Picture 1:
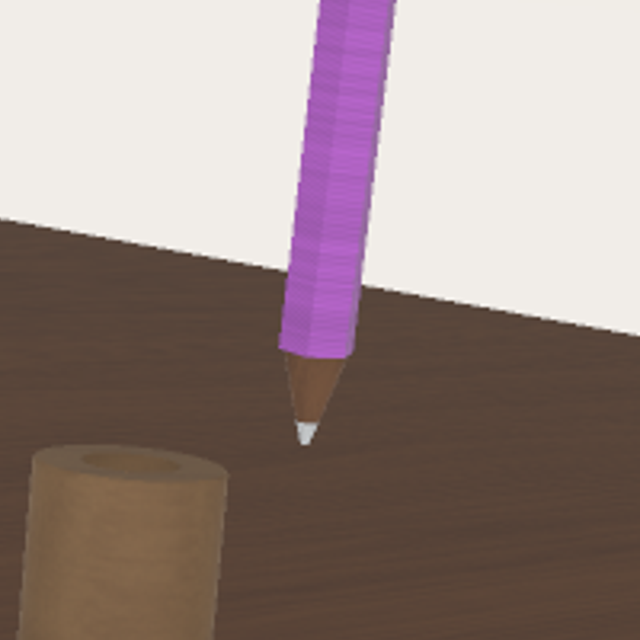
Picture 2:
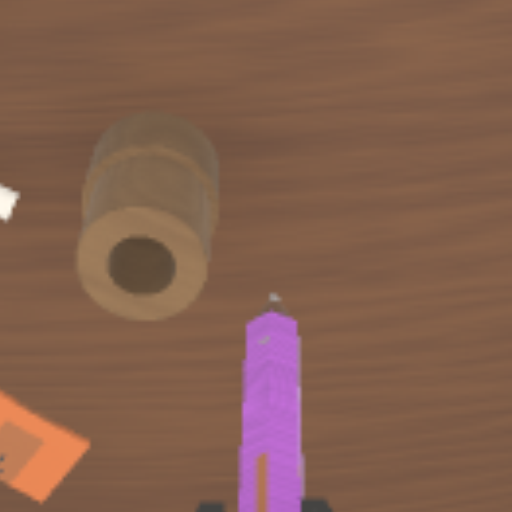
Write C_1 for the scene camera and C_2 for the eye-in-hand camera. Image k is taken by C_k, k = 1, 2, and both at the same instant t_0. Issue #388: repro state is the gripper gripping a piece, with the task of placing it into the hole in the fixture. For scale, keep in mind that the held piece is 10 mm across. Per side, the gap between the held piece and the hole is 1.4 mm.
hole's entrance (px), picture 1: (130, 462)
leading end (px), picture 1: (304, 444)
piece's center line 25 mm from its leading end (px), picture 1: (327, 256)
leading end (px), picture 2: (273, 296)
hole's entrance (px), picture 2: (141, 266)
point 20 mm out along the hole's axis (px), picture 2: (134, 316)
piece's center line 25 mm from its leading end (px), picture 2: (272, 373)
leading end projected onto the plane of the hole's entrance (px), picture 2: (272, 290)
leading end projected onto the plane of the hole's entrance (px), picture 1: (302, 462)
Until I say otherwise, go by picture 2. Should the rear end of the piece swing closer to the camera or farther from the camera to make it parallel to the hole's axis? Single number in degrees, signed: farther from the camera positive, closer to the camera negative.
-5
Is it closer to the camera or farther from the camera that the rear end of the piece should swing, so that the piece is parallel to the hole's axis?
closer
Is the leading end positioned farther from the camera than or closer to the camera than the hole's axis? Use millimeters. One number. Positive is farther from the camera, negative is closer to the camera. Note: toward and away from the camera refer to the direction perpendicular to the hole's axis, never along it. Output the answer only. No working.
4
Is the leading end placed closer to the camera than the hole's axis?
no
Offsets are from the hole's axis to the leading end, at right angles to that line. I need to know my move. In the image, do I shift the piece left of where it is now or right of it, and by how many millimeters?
Left of it, 25 mm
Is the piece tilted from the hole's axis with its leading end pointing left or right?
right
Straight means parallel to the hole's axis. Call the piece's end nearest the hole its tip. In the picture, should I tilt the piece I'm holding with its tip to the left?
Yes
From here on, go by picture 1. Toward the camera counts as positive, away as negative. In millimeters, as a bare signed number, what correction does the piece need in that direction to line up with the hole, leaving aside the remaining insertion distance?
12
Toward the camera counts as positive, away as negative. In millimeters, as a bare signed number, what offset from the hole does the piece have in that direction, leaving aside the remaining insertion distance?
-12
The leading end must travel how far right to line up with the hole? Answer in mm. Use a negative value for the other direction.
-22
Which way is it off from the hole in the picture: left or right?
Right
